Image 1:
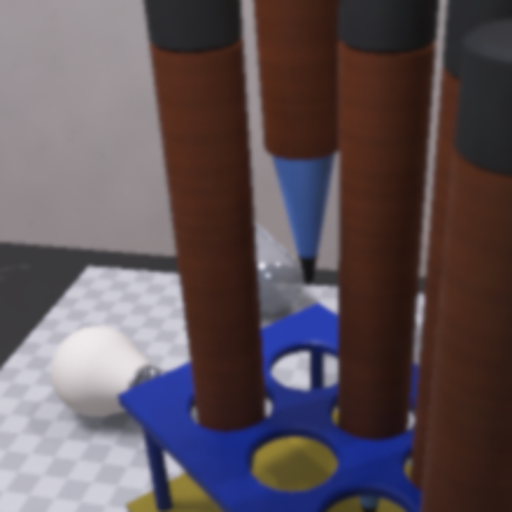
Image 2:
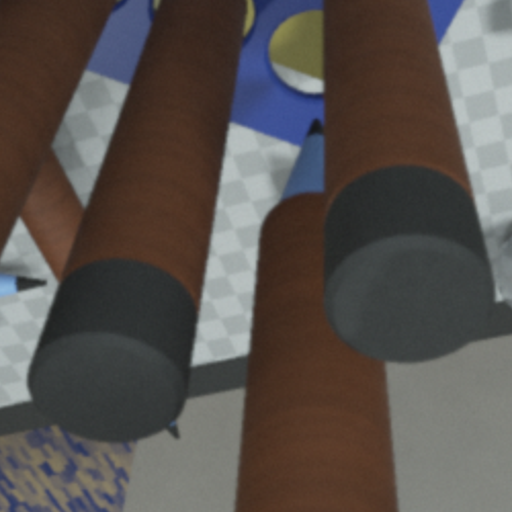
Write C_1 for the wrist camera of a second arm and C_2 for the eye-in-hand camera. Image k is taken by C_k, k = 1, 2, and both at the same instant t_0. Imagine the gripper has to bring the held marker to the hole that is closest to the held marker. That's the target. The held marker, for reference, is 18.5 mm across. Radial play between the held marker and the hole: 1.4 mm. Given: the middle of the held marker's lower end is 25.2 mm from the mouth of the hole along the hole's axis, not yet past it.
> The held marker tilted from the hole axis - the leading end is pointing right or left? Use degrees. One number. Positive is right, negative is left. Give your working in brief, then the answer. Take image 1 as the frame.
Leading end at x=309, y=283
50 mm back along its center line: x=301, y=95
If it were straight, that would be at x=305, y=93
The difference has a component of 4.2 px left
At about 4.46 px/mm, that's 4.2 / 4.46 = 0.9 mm
Its tail end leans asin(0.9 / 50) = 1° that way, so its leading end points right
=> +1

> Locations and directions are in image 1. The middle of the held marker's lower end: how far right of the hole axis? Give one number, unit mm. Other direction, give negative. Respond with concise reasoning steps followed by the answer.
Leading end at x=309, y=283, hole at x=308, y=363
Gap along the axis ≈ 25.2 mm
Pushed straight in, it lands at x=310, y=361
Its miss has a component of 2.1 px right
Scale that way ≈ 3.59 px/mm
Offset = 2.1 / 3.59 = 0.6 mm
=> +0.6

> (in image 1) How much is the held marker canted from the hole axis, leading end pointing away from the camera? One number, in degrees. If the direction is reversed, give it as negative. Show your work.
If it were straight, the held marker would be seen about 59° from end-on
It's seen about 58° from end-on
Its tail end leans 59 - 58 = 1° closer to the camera, so its leading end points farther from the camera
=> +1
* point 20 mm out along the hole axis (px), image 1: x=307, y=302
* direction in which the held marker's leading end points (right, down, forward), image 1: [0.04, 0.81, 0.58]
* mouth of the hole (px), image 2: x=317, y=57
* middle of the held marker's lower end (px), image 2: x=316, y=122
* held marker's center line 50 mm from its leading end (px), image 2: x=316, y=285
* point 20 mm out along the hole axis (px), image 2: x=316, y=103
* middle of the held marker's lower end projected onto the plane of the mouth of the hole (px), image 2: x=316, y=62
